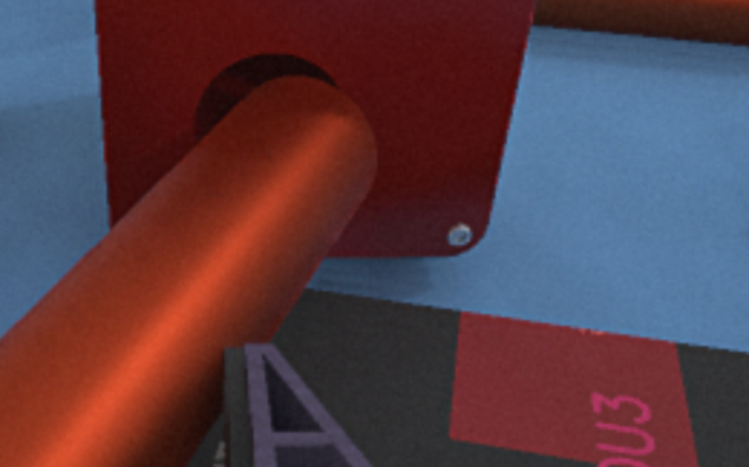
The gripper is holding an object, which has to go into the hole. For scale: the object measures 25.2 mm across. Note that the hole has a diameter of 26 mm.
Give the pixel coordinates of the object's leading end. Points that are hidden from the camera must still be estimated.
(305, 148)
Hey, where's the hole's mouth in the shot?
(270, 128)
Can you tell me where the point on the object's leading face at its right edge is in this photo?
(371, 146)
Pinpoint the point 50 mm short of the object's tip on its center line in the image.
(171, 310)
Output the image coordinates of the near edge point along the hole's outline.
(256, 54)
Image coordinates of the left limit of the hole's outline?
(194, 144)
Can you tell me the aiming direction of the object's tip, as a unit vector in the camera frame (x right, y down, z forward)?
[0.40, -0.57, 0.72]
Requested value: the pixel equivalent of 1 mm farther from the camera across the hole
5.5
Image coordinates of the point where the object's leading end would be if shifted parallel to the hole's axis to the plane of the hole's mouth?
(302, 133)
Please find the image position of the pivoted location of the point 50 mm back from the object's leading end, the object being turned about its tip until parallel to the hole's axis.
(343, 332)
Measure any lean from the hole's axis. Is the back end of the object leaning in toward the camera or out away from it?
toward
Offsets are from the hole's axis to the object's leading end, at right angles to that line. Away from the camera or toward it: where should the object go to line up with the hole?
Toward it
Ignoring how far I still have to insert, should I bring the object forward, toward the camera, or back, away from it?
I should bring it forward.
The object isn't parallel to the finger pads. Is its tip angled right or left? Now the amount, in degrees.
right, 25°
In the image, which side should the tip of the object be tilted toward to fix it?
Left
